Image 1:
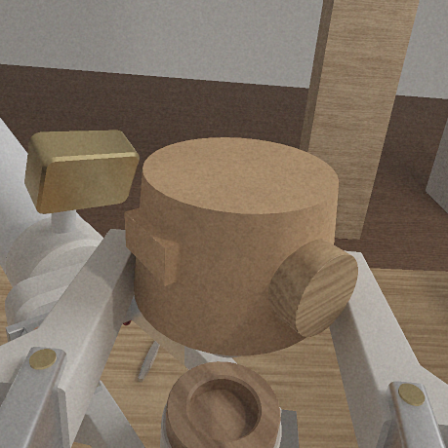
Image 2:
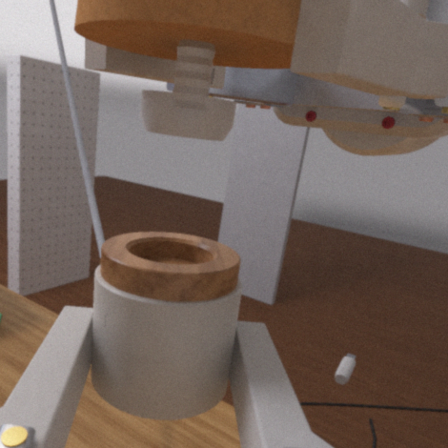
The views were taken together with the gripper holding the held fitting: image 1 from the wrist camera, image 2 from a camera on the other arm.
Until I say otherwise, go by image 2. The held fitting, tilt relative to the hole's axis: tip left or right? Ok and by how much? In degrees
2 degrees left

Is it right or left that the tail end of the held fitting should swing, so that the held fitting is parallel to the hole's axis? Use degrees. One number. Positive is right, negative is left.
-2

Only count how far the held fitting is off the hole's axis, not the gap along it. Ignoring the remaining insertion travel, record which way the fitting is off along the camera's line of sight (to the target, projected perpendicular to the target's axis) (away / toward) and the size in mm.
Toward, 2.1 mm

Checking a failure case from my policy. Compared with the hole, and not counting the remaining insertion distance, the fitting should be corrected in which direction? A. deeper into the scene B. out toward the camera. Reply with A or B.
A

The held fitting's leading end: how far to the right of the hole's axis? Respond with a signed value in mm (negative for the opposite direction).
+0.6
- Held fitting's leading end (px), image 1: (228, 333)
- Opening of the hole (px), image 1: (224, 405)
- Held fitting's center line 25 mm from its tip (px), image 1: (233, 268)
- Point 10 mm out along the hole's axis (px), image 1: (226, 385)
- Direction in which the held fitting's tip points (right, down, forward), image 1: [-0.07, 0.91, 0.41]
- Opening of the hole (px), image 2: (171, 249)
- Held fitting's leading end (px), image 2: (184, 135)
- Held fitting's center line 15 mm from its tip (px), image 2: (192, 72)
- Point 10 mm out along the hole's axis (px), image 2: (174, 215)
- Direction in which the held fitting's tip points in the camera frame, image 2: [-0.12, 0.94, 0.32]
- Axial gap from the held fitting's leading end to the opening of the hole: 31.7 mm
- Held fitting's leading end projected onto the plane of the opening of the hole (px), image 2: (173, 251)
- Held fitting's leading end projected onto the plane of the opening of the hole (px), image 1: (219, 401)
